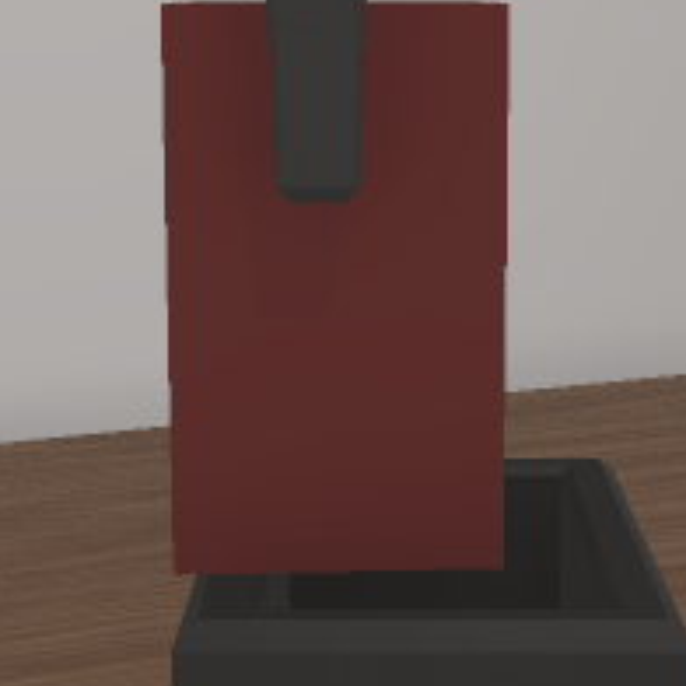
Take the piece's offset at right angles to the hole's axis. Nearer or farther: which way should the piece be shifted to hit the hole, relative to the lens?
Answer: Nearer
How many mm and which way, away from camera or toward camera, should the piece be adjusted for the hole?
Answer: 5.5 mm toward the camera.
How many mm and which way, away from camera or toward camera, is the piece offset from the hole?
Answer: 5.5 mm away from the camera.
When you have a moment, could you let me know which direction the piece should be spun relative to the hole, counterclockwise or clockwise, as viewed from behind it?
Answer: Clockwise
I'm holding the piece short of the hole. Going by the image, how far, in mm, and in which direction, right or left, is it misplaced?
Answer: 9.3 mm, left
